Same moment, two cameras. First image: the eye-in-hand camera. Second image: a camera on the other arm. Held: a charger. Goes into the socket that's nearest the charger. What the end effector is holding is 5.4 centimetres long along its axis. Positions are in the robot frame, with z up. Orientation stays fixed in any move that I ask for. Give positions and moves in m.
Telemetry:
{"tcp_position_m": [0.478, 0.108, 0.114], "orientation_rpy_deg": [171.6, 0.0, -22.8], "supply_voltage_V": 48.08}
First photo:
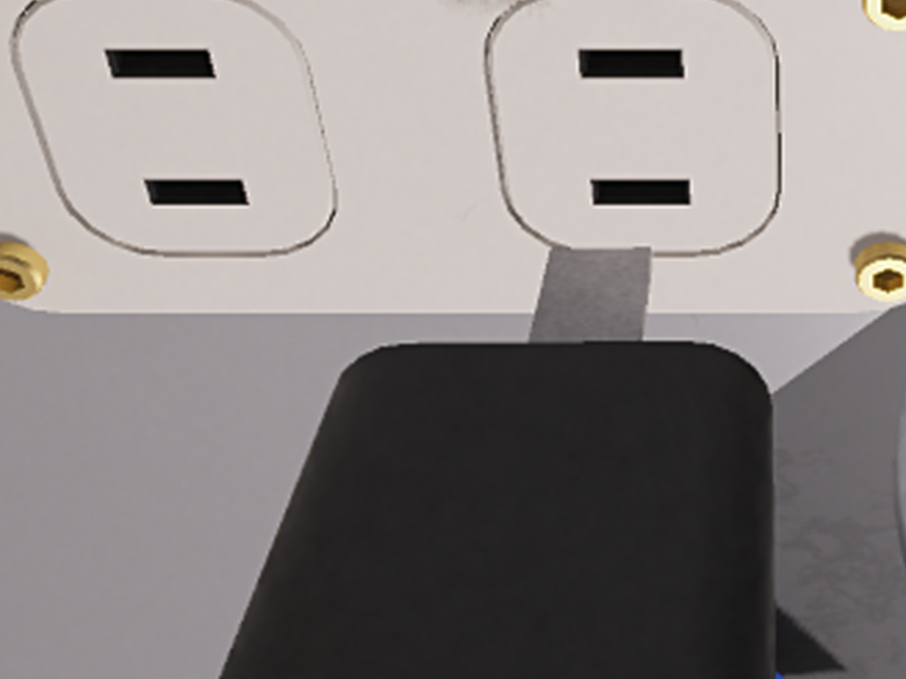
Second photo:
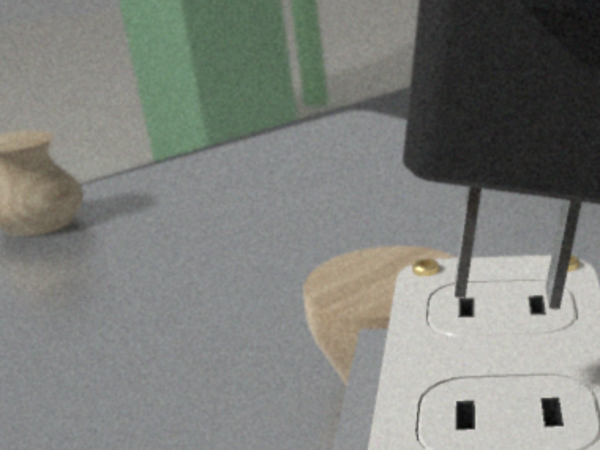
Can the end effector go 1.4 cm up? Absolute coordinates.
[0.478, 0.108, 0.128]
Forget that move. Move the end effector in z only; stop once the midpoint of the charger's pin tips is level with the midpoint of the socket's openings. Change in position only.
[0.000, 0.000, -0.019]
